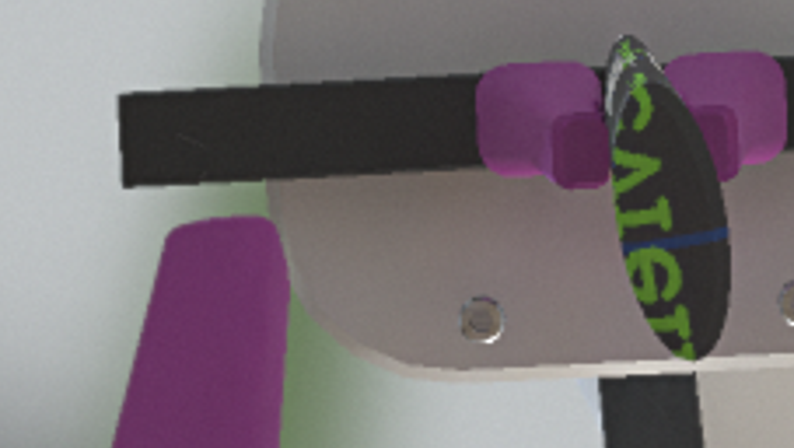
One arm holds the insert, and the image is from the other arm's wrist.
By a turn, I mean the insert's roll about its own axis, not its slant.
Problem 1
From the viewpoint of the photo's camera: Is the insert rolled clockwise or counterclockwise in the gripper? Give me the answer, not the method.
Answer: Counterclockwise
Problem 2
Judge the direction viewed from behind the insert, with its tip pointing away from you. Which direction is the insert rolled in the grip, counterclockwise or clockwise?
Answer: Clockwise
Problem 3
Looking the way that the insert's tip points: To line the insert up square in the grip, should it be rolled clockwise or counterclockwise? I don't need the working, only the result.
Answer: Counterclockwise
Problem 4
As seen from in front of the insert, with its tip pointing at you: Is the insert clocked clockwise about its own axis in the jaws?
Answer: No
